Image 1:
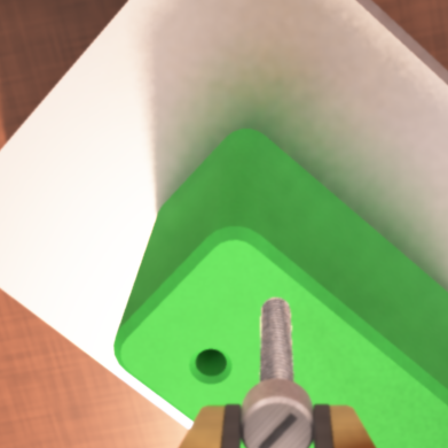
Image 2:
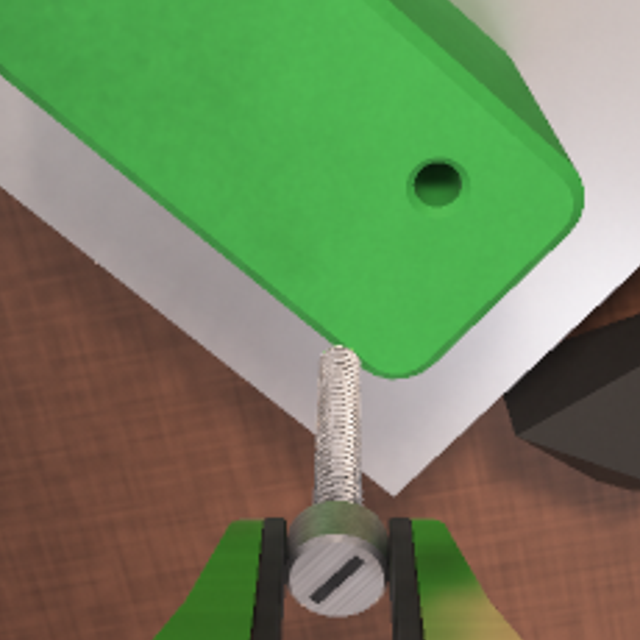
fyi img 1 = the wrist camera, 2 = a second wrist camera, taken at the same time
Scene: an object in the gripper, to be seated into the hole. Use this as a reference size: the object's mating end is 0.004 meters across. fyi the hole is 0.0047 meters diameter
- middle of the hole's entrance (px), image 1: [210, 365]
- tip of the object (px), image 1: [275, 310]
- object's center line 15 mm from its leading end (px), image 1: [276, 369]
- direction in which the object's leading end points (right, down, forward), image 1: [-0.01, -0.20, 0.98]
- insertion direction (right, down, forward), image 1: [0.00, -0.28, 0.96]
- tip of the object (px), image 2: [339, 362]
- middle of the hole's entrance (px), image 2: [438, 187]
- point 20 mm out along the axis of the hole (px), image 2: [459, 277]
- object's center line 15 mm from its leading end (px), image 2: [338, 468]
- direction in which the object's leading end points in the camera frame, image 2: [0.01, -0.35, 0.94]
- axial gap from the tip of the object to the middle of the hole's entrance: 0.84 cm
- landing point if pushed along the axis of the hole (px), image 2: [339, 320]
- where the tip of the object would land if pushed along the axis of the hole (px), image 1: [275, 279]

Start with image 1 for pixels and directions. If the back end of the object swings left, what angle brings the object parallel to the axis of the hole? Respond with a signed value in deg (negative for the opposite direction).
0

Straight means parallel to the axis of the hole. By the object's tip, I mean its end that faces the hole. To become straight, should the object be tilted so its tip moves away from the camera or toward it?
It should be tilted so its tip moves toward the camera.

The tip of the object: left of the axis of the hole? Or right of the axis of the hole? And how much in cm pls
0.86 cm right

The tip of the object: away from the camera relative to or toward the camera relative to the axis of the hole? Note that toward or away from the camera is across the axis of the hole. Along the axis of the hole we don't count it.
toward

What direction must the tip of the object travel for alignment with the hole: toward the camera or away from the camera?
away

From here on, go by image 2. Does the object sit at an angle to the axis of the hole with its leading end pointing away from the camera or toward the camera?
toward

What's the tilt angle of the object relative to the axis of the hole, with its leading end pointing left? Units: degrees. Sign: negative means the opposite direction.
-1
